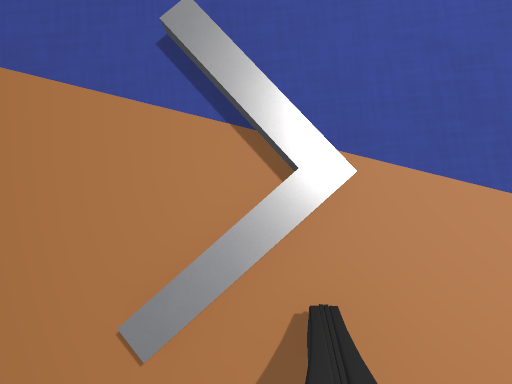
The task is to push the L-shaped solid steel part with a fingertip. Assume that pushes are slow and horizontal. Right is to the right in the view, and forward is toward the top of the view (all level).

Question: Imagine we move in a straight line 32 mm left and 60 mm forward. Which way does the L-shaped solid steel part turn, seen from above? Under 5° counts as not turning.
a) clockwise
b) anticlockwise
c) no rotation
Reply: c
